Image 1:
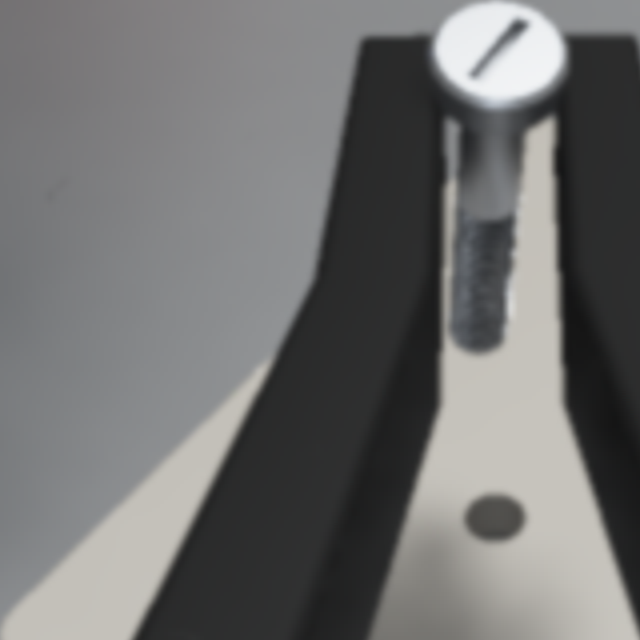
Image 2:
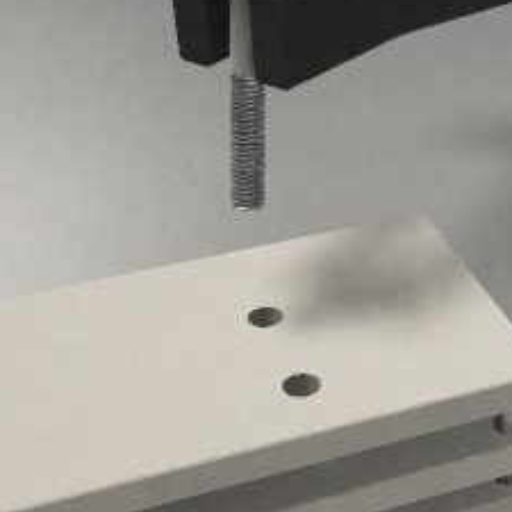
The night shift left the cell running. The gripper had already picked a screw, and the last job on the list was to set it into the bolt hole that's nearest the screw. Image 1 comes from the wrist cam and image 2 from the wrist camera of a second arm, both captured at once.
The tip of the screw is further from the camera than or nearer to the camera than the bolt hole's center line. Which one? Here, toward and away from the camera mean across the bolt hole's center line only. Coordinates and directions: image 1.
further
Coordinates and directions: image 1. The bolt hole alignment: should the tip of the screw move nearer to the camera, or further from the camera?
nearer
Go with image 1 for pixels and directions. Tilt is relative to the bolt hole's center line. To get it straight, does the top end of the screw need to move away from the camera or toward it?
Away
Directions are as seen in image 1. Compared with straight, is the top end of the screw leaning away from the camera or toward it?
Toward
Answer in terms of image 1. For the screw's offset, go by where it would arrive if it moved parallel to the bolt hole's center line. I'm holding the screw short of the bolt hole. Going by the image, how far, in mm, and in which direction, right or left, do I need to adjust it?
1.5 mm, right
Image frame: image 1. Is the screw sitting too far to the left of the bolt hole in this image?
Yes
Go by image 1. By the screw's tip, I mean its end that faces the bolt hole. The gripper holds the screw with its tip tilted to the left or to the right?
The tip is tilted to the left.
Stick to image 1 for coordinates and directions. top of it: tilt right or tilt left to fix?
left
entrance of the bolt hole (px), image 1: [495, 517]
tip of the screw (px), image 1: [477, 331]
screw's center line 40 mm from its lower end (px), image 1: [497, 69]
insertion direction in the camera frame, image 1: [0.01, 0.74, 0.67]
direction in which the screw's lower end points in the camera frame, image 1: [-0.05, 0.59, 0.80]
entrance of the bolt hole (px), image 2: [265, 316]
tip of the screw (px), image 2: [247, 206]
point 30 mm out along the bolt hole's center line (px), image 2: [250, 172]
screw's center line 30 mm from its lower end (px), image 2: [247, 28]
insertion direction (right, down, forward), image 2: [0.00, 0.82, 0.57]
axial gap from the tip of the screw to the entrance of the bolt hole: 25.4 mm
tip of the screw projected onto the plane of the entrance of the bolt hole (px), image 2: [260, 327]
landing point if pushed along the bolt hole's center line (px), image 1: [481, 494]
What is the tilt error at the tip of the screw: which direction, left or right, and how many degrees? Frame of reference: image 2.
Left, 6°
